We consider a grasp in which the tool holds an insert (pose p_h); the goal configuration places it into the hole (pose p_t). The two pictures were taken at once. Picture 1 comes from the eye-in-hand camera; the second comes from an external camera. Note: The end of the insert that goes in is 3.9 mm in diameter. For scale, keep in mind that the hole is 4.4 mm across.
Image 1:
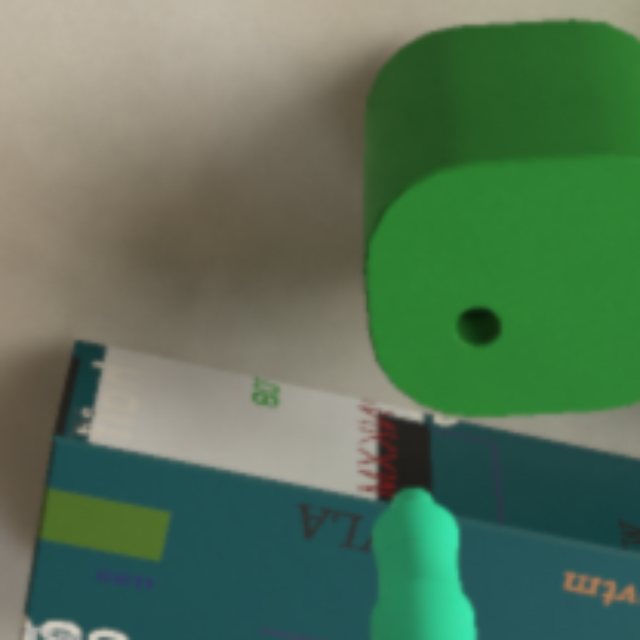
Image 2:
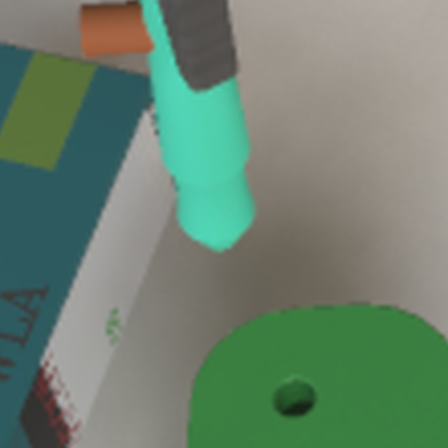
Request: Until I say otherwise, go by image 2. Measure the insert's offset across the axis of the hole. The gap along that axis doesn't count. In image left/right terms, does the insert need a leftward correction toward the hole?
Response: No

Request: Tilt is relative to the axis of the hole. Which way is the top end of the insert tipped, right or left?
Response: It's tipped right.

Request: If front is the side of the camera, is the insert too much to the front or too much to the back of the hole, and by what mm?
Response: Too much to the back, 8 mm.

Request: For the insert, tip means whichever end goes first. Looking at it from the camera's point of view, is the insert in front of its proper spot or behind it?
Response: behind

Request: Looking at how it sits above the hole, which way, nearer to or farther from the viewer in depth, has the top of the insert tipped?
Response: Toward the viewer
